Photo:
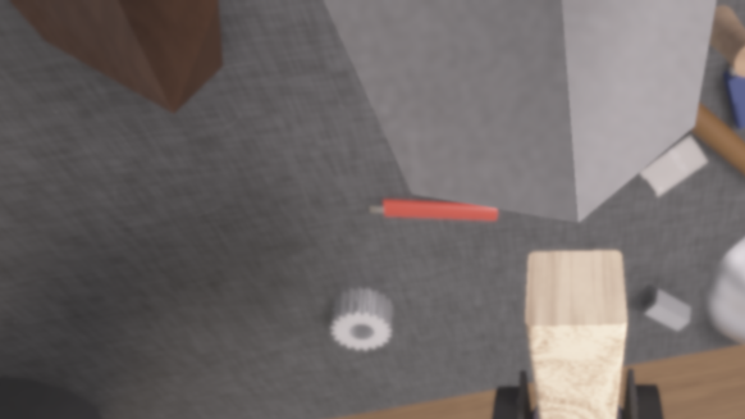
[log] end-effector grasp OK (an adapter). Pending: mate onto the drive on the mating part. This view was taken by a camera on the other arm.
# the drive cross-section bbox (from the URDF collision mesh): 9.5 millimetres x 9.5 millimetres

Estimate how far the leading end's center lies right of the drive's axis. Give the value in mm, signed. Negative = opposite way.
-2
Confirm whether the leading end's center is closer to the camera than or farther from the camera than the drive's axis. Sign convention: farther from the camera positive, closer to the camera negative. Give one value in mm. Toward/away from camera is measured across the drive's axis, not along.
0
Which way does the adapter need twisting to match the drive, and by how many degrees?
Clockwise, 14°
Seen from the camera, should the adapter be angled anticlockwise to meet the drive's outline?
No
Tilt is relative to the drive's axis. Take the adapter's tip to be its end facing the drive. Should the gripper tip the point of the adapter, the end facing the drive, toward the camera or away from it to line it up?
Toward the camera
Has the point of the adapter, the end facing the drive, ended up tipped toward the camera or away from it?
Away from it
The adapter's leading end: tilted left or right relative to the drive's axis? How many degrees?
right, 3°
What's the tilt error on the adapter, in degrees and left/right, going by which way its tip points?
3° right
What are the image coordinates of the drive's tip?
x=575, y=286
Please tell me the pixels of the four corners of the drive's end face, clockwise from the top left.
x=528, y=251, x=621, y=250, x=627, y=324, x=524, y=326
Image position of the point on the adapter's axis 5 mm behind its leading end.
x=527, y=38
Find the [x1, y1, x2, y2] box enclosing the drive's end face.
[524, 250, 627, 326]
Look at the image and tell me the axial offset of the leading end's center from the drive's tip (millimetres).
19 mm
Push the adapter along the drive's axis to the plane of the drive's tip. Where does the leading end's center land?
x=550, y=286
